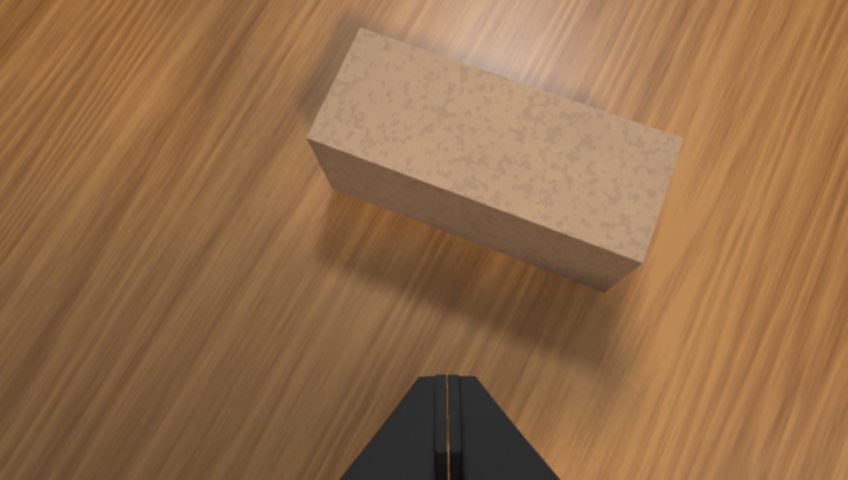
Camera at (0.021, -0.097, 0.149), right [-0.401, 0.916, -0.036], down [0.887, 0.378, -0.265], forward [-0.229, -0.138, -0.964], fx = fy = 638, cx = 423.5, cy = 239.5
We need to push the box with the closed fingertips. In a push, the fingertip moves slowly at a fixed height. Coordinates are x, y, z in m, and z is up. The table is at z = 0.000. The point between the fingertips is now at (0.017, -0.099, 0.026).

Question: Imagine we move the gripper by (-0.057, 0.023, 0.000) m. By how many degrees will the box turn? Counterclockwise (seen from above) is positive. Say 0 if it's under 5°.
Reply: 28
